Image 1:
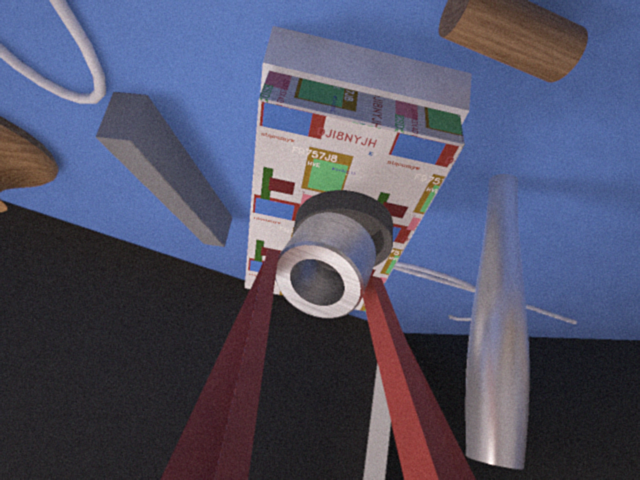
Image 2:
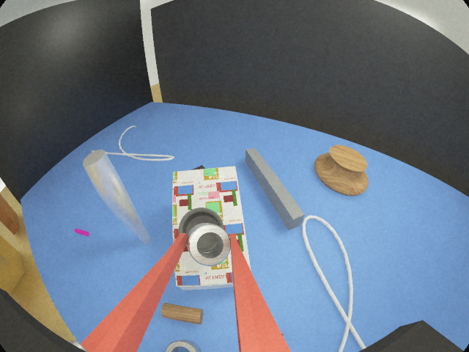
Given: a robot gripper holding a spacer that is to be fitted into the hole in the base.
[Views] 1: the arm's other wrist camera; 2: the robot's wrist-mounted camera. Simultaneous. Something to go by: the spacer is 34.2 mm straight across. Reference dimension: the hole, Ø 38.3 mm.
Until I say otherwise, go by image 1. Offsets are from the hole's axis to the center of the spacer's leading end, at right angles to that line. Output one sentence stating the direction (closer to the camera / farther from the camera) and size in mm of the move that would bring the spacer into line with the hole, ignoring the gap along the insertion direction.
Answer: Move it 15.9 mm farther from the camera.
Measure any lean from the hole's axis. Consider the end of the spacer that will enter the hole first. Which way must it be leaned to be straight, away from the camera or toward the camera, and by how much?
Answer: Toward the camera, 18.1°
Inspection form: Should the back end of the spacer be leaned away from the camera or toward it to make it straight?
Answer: The back end should be leaned 18.1° away from the camera.
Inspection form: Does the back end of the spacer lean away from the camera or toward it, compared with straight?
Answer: The back end leans 18.1° toward the camera.
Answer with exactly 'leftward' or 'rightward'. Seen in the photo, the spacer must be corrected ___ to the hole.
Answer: rightward
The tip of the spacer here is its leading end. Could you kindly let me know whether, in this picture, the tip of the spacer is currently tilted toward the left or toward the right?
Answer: The tip is tilted toward the right.
